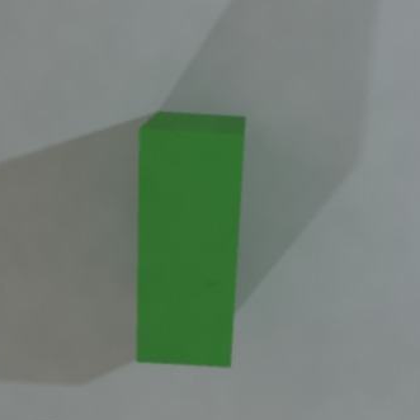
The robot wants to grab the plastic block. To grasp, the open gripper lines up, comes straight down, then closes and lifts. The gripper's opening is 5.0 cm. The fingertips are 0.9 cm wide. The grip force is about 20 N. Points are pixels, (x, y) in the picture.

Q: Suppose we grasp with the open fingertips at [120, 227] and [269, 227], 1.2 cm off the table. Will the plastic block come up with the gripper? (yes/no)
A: yes
